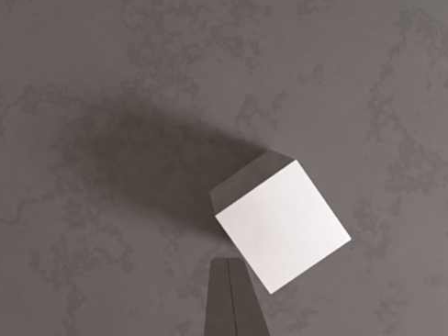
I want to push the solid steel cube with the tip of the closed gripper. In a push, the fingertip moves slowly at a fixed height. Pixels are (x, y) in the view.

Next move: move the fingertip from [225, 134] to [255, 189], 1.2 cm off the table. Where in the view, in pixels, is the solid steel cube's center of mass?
[270, 211]

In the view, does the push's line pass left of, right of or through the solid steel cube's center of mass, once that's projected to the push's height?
Through it

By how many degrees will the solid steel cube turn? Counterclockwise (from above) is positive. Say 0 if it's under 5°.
0
